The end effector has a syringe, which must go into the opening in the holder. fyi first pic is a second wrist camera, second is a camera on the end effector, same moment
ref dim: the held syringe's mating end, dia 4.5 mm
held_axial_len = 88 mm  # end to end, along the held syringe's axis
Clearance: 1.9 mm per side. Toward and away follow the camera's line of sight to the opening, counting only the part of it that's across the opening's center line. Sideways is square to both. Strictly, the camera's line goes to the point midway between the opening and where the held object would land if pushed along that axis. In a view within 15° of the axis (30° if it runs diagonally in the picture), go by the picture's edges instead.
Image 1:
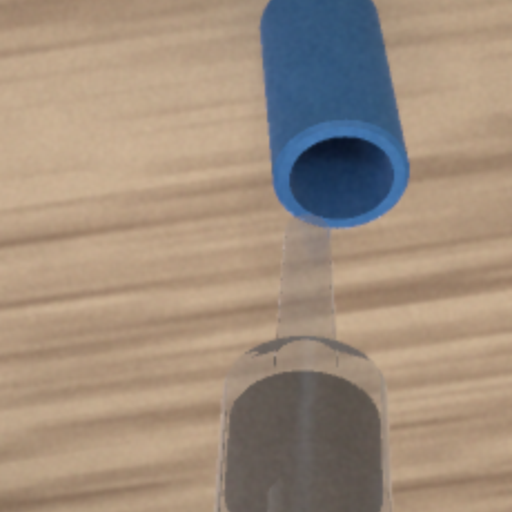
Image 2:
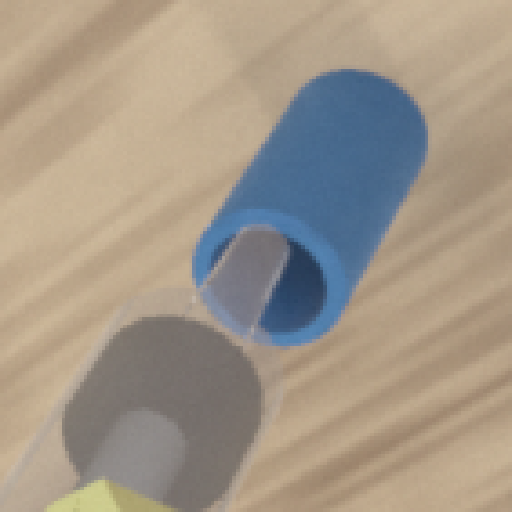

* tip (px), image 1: (307, 232)
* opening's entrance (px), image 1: (341, 178)
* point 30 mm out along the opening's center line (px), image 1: (385, 481)
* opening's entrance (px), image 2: (266, 282)
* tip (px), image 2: (261, 248)
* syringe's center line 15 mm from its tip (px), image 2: (198, 357)
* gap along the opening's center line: 2.5 mm
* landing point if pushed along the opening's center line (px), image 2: (273, 229)
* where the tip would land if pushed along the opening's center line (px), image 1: (305, 211)

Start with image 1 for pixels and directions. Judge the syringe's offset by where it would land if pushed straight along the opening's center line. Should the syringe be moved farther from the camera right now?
No

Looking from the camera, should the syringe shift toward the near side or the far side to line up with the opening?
Near side

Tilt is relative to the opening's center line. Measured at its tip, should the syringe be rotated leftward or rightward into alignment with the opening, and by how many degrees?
Leftward, 5°

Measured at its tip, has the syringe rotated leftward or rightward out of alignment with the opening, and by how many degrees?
Rightward, 5°

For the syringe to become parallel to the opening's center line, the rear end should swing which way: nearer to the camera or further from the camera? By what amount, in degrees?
1° nearer
